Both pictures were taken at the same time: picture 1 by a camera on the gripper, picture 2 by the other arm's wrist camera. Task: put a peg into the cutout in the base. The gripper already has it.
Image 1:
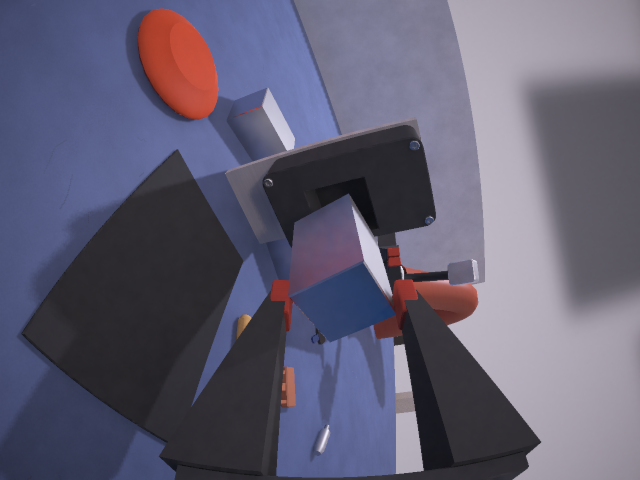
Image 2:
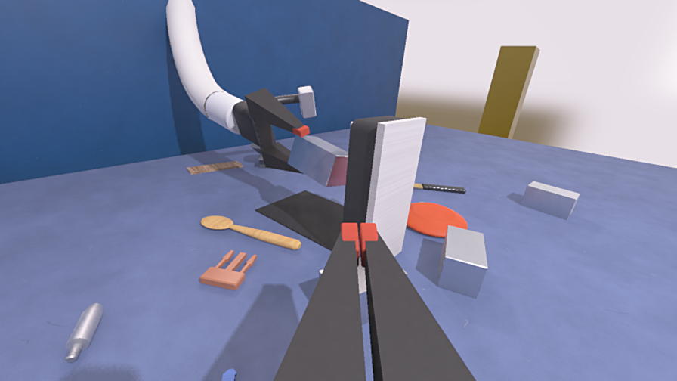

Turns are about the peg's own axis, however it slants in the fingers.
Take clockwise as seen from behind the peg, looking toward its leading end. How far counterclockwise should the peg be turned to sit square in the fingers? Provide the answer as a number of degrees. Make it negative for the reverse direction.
-30

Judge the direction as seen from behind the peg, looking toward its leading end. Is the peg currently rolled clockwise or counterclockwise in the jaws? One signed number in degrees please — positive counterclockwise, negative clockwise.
30

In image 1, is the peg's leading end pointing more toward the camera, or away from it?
away
